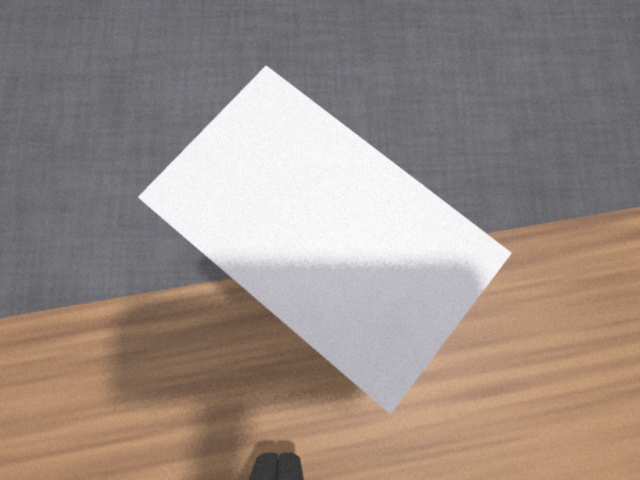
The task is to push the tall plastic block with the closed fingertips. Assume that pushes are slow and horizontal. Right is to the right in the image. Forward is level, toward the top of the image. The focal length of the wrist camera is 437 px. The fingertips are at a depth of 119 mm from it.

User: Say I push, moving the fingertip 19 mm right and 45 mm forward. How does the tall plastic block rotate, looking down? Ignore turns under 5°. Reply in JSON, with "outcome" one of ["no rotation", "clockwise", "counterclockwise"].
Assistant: {"outcome": "counterclockwise"}

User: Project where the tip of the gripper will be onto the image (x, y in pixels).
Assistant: [345, 294]
